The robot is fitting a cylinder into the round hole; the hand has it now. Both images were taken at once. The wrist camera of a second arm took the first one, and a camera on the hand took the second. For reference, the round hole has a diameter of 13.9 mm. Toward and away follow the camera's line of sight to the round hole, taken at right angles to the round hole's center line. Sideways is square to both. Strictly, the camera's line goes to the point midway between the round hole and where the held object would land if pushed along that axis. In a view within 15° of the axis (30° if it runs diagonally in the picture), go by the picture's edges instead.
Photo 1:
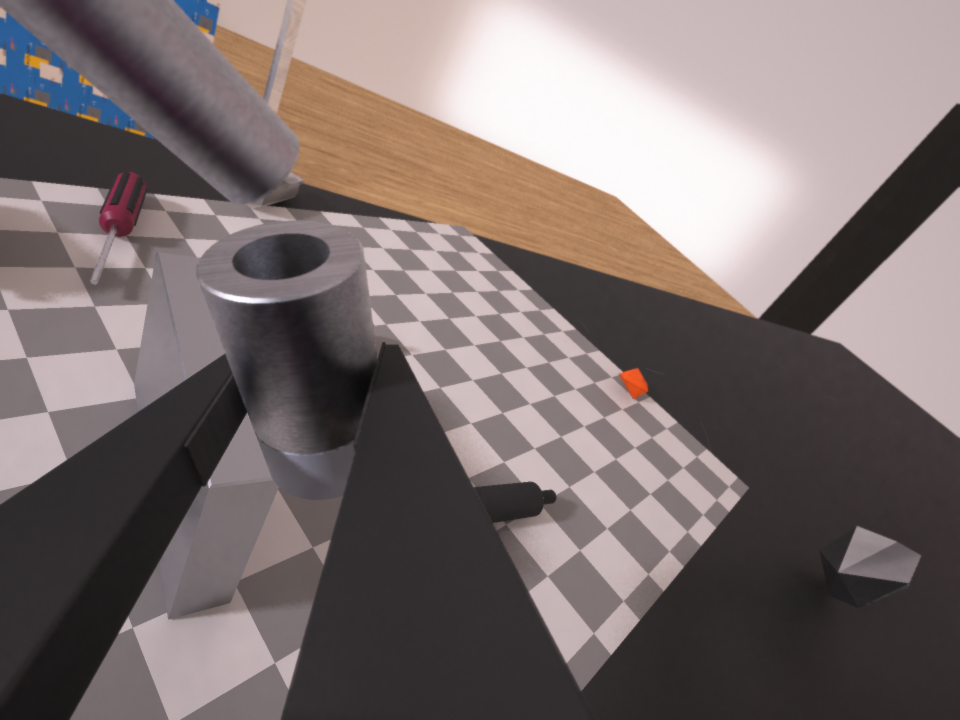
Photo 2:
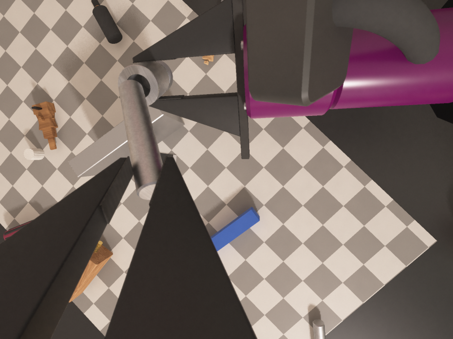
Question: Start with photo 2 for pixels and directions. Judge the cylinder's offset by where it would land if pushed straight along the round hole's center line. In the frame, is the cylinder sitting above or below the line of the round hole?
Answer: Above
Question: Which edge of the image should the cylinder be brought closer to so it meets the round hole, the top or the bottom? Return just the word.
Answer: bottom
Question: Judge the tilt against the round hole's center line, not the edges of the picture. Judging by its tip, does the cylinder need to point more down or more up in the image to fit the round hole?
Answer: down
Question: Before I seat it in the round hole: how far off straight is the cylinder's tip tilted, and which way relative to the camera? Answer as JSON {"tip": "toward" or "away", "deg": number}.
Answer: {"tip": "away", "deg": 8}
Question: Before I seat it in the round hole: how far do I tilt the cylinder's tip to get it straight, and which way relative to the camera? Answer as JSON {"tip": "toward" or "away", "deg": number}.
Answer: {"tip": "toward", "deg": 8}
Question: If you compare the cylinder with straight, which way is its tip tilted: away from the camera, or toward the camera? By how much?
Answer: Away from the camera, 8 degrees
